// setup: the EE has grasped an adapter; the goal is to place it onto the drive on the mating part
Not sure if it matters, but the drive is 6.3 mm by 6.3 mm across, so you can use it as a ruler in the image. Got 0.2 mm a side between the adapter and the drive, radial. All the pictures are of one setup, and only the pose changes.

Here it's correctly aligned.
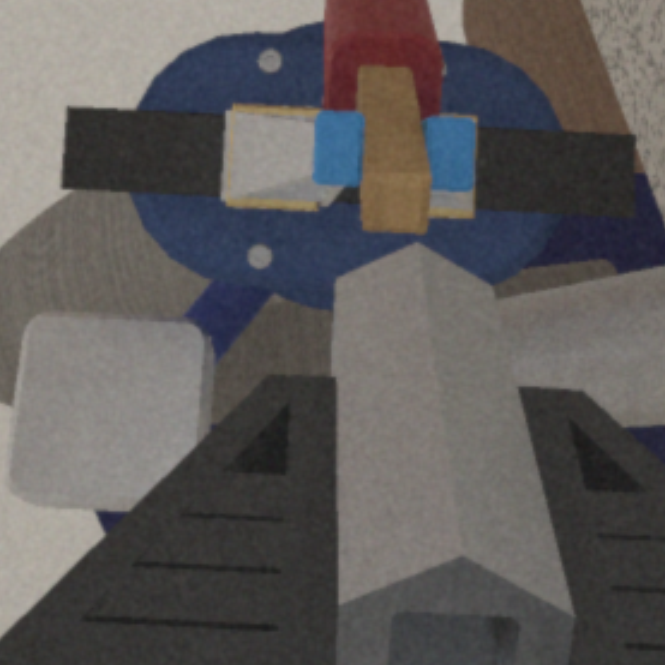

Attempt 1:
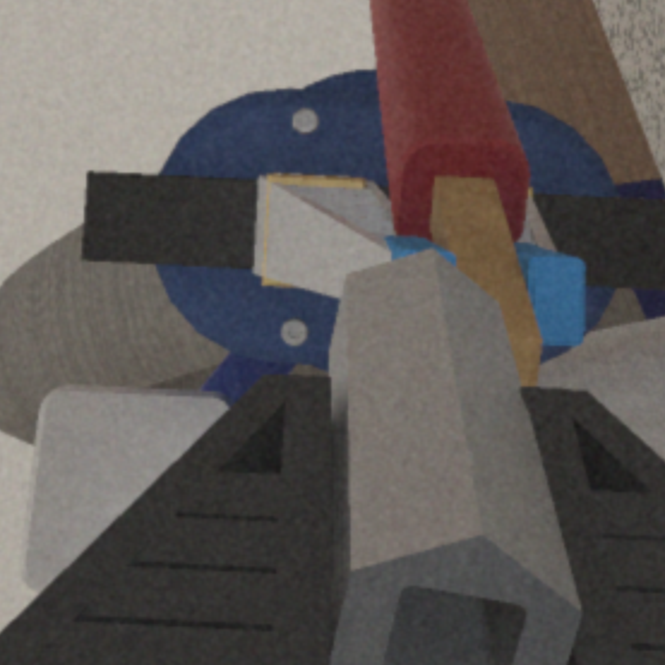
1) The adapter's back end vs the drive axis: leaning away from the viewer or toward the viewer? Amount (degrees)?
toward, 3 deg
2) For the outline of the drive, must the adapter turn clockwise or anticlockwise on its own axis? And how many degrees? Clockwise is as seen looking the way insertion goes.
anticlockwise, 8 deg
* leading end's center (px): (413, 326)
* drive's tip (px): (501, 374)
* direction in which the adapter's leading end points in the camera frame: [0.02, -0.25, 0.97]

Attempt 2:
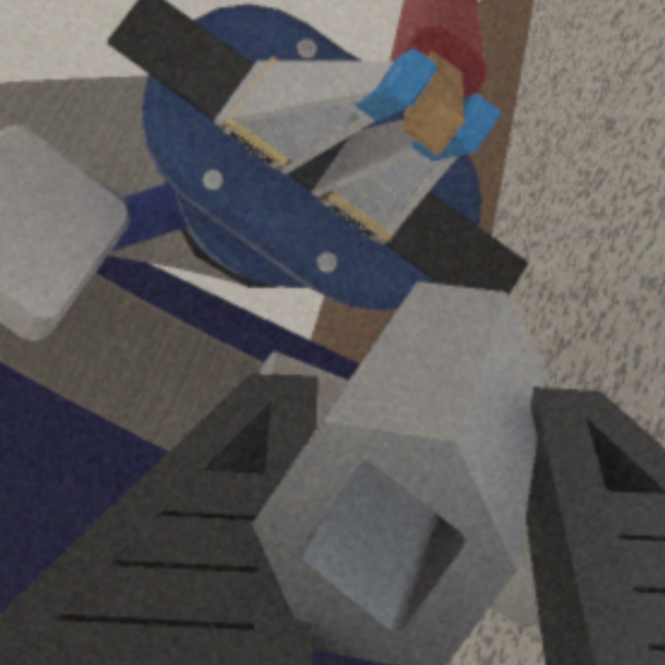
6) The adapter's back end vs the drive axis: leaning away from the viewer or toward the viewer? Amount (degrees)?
toward, 9 deg
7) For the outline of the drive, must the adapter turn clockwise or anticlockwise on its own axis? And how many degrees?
clockwise, 3 deg
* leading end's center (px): (456, 362)
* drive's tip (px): (433, 127)
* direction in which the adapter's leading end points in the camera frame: [0.24, -0.01, 0.97]

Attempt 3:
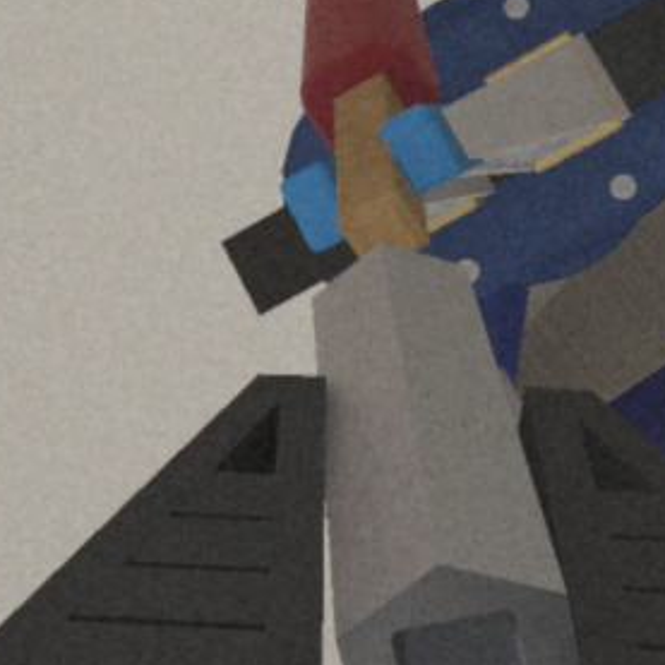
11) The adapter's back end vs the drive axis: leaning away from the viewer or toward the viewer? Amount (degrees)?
away, 1 deg
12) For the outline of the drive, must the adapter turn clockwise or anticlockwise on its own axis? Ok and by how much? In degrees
anticlockwise, 20 deg
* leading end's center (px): (396, 318)
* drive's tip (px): (383, 237)
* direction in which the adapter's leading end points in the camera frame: [-0.03, -0.31, 0.95]
